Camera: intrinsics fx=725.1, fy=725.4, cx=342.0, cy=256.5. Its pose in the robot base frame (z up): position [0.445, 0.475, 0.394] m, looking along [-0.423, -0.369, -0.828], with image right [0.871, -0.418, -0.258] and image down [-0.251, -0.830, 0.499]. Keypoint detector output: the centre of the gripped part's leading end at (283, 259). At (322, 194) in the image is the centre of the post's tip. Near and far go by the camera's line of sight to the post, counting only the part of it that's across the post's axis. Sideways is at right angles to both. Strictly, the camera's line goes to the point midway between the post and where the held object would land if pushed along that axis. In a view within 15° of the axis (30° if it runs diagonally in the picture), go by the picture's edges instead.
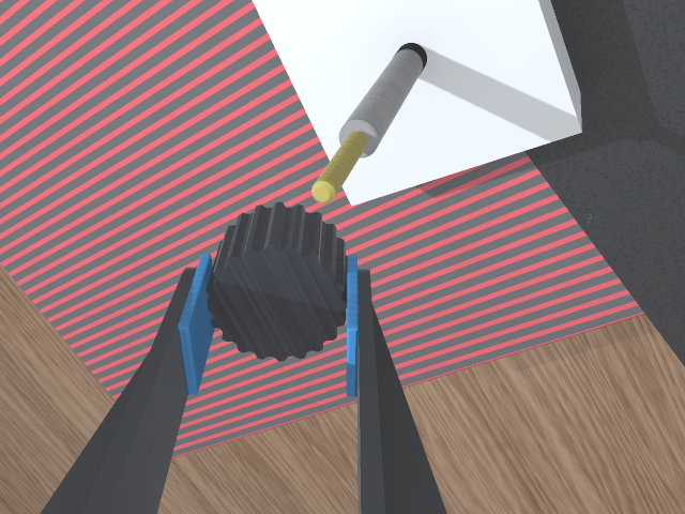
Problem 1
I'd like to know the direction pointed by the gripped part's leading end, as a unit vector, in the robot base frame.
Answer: [-0.22, 0.12, -0.97]

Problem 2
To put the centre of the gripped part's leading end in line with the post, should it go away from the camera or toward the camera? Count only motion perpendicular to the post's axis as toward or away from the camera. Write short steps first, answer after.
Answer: Leading end at (283, 259), post at (322, 194)
Gap along the axis ≈ 30.1 mm
Pushed straight on, it lands at (319, 204)
Its miss has a component of 10.0 px away from the camera
Scale that way ≈ 3.16 px/mm
Offset = 10.0 / 3.16 = 3.2 mm
Answer: Toward

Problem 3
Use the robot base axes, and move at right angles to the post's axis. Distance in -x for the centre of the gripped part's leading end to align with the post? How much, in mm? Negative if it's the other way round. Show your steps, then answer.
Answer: Move right ≈ -0.9 mm, along [0.56, -0.83, 0.00]
Move away from the camera ≈ -3.2 mm, along [-0.83, -0.56, 0.00]
x: -0.9 × 0.56 + -3.2 × -0.83 = 2.2 mm
Answer: -2.2

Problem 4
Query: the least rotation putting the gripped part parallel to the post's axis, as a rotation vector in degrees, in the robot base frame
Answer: [-7, -12, 0]

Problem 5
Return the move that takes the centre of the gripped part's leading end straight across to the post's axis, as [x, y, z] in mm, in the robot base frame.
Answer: [2.1, 2.5, 0.0]

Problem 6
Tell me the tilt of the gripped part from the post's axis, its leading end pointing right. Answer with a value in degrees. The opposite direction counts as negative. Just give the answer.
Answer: -13

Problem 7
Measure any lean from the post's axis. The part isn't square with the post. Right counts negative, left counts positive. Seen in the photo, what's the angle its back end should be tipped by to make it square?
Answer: 13°
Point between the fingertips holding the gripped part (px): (281, 286)
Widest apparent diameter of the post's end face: 16 px
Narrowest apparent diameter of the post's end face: 14 px
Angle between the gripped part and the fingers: 0°
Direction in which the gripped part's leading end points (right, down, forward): [0.01, -0.53, 0.85]
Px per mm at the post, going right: 3.7
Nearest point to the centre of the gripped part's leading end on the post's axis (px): (286, 248)
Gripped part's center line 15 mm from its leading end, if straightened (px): (261, 293)
